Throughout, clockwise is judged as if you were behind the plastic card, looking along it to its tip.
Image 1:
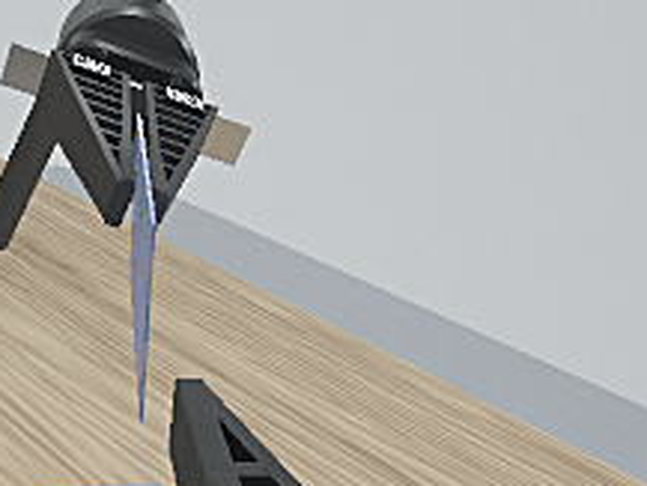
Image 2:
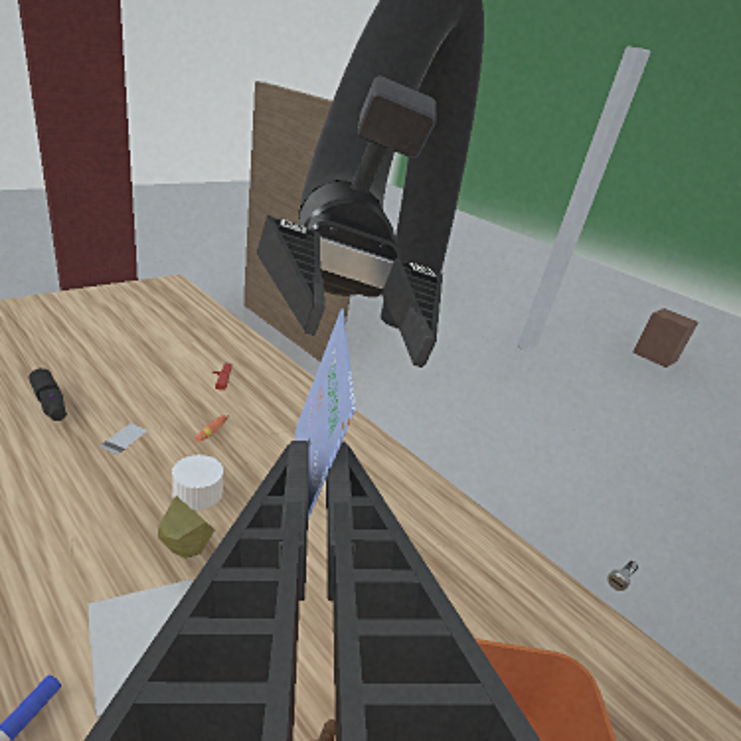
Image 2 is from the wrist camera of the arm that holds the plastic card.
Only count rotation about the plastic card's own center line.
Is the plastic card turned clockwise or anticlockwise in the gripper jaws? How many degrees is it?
19° clockwise
